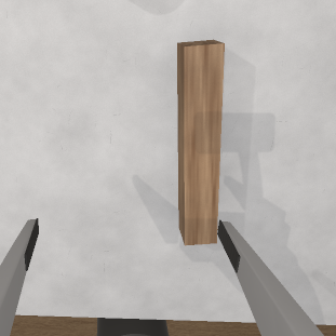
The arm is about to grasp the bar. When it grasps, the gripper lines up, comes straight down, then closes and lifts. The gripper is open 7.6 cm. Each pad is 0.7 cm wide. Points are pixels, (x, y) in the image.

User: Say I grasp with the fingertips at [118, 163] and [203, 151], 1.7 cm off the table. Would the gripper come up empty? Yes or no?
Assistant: Yes
